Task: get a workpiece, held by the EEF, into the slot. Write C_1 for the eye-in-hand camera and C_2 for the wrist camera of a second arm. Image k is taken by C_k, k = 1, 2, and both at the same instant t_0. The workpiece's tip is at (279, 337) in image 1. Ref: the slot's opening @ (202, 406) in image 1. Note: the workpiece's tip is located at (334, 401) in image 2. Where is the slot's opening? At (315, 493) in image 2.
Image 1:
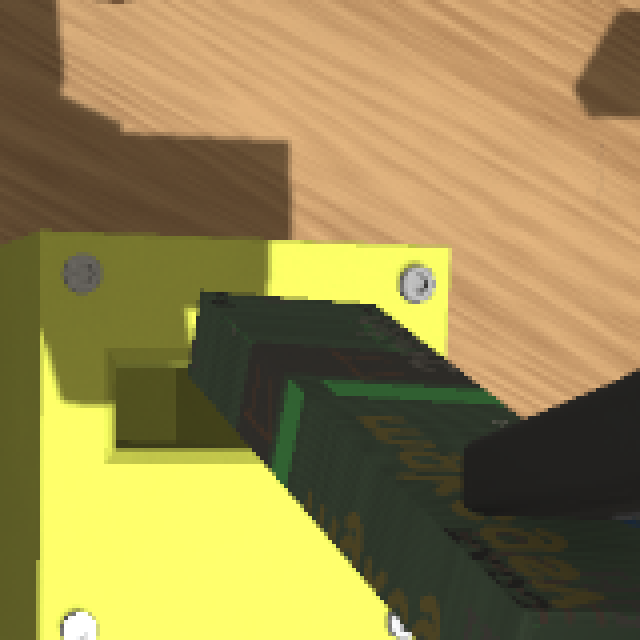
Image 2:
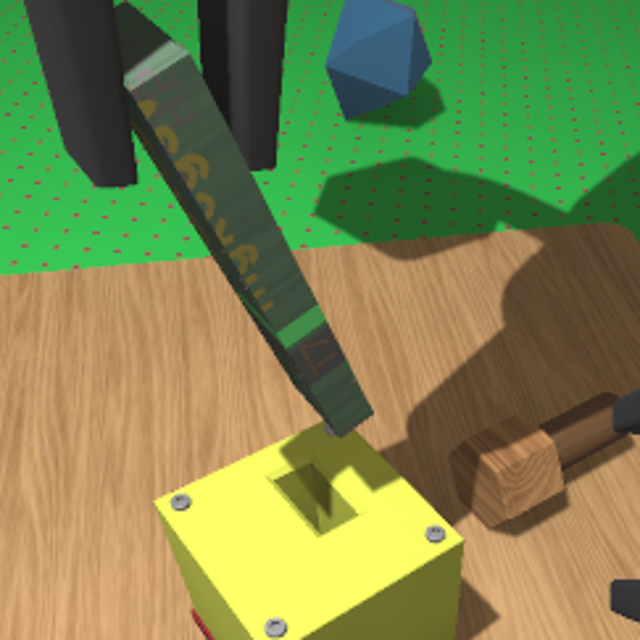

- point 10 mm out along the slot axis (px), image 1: (226, 407)
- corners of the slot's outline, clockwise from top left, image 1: (118, 360), (286, 363), (283, 451), (117, 450)
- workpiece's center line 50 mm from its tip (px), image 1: (440, 488)
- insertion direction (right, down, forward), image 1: [-0.27, -0.16, 0.95]
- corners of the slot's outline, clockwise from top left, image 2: (272, 476), (310, 457), (358, 510), (320, 531)
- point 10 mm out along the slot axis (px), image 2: (311, 467)
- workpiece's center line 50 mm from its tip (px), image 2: (245, 246)
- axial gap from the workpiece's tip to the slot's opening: 28.7 mm
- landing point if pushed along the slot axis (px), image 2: (341, 479)
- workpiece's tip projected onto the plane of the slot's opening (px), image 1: (204, 343)
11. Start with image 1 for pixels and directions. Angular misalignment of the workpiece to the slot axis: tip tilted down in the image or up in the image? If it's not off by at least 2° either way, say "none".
up
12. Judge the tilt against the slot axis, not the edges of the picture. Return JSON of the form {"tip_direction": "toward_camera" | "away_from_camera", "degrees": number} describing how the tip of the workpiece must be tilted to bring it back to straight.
{"tip_direction": "toward_camera", "degrees": 2}
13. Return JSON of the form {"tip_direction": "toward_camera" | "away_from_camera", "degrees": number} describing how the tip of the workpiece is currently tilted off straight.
{"tip_direction": "away_from_camera", "degrees": 2}
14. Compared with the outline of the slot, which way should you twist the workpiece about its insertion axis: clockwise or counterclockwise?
Twist it counterclockwise.
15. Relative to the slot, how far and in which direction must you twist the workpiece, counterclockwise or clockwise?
Twist it 2° counterclockwise.
